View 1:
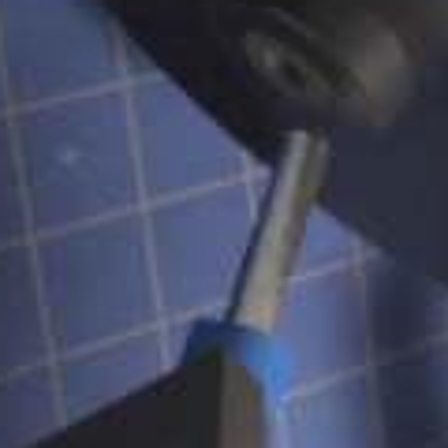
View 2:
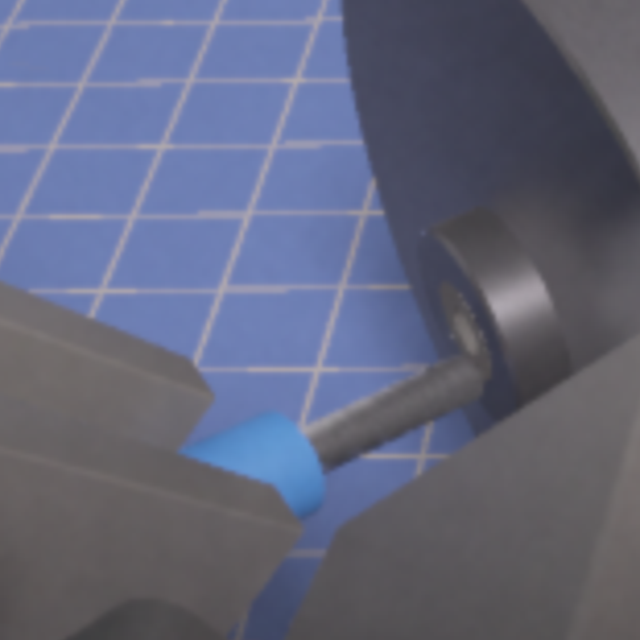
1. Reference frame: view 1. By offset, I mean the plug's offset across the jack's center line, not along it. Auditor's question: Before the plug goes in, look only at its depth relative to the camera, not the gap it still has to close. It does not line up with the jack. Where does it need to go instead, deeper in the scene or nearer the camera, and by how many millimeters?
Nearer the camera, 2 mm

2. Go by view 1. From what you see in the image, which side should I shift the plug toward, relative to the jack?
The left

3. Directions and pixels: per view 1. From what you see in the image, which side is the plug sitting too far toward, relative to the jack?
The right

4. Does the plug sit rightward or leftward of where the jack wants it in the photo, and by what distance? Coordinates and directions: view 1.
Rightward, 5 mm

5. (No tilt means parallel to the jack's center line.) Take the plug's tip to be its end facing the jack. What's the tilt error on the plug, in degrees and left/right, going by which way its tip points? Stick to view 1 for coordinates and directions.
20° left

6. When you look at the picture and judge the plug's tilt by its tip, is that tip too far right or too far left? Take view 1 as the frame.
The tip is too far left.
